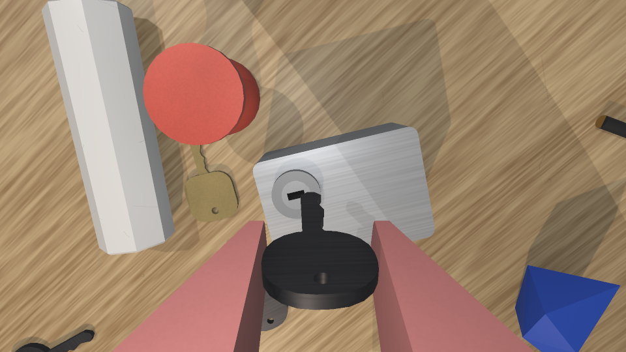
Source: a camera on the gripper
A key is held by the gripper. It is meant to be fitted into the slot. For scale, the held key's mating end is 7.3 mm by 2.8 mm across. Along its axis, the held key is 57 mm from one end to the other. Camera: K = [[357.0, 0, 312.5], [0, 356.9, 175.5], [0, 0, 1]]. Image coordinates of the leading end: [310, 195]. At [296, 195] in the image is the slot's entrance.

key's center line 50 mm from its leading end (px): [321, 281]
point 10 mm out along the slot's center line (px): [295, 201]
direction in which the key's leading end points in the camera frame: [-0.05, -0.33, 0.94]
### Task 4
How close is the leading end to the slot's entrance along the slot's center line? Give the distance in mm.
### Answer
Unclear when looking along the axis: probably 29 to 46 mm. A side view would settle it.
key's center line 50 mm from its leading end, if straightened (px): [313, 254]
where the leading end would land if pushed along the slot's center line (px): [310, 176]
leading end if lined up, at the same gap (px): [293, 219]
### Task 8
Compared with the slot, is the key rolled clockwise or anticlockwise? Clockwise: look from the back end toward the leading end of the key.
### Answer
clockwise
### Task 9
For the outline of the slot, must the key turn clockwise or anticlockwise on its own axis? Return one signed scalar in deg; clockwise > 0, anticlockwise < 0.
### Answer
-13
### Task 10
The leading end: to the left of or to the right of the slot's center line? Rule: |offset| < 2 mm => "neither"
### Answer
right
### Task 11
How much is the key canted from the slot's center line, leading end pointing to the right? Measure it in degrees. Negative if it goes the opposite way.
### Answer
-2
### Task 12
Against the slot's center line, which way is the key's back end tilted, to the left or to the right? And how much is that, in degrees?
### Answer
right, 2 degrees
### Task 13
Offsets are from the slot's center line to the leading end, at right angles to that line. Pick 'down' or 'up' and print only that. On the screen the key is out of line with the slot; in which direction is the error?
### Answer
up
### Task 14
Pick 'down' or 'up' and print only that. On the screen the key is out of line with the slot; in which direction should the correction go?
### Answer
down
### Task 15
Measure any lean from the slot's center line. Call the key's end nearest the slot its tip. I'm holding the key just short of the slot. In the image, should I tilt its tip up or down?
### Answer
Down
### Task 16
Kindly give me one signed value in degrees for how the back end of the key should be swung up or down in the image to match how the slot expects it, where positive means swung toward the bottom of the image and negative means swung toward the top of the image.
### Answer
-7°
